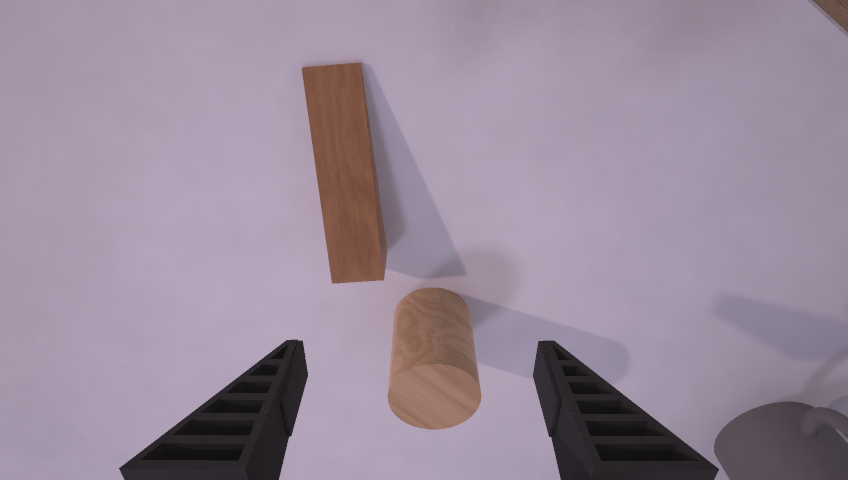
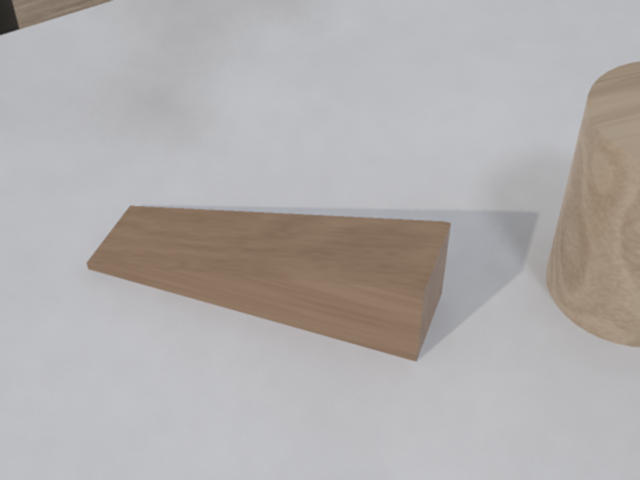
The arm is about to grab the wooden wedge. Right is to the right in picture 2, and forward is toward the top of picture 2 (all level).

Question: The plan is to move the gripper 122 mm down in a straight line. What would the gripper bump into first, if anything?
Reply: The wooden wedge
